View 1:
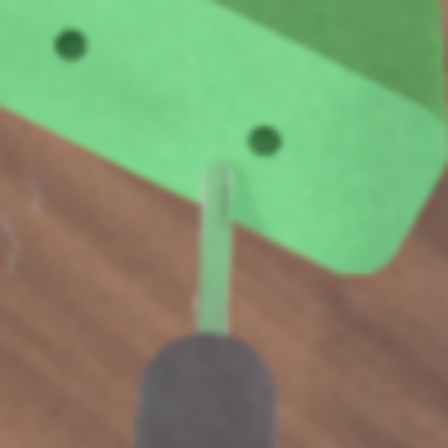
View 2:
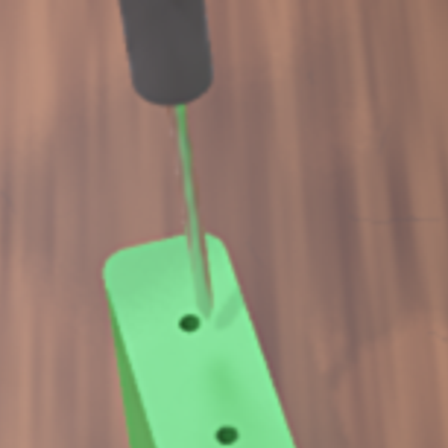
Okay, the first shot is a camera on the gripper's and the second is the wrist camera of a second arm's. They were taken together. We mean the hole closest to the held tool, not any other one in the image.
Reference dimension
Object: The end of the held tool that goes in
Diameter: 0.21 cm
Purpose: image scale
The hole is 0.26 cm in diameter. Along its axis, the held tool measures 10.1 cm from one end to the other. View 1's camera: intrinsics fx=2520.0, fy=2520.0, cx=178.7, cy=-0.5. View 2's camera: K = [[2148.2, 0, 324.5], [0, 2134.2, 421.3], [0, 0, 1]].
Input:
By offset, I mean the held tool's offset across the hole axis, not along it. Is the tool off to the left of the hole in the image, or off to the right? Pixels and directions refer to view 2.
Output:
It's off to the right.
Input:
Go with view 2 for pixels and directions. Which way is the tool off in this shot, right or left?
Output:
It's off to the right.
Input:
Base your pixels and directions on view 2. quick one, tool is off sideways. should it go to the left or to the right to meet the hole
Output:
to the left
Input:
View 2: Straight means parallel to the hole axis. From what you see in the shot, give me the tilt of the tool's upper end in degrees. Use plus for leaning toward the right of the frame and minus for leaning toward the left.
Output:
-2°
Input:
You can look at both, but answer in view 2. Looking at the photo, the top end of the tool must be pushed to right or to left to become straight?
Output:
right
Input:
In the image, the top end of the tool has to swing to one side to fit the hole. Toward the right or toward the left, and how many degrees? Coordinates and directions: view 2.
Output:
Toward the right, 2°
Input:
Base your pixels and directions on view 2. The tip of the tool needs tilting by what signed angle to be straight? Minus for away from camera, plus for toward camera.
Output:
-2°
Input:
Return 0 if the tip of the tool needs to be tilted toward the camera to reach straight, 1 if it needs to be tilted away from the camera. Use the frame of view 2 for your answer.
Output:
1
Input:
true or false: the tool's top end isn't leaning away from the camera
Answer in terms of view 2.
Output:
false
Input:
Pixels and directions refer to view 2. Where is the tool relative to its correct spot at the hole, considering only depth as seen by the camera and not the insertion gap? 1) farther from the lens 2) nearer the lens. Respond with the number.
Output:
2
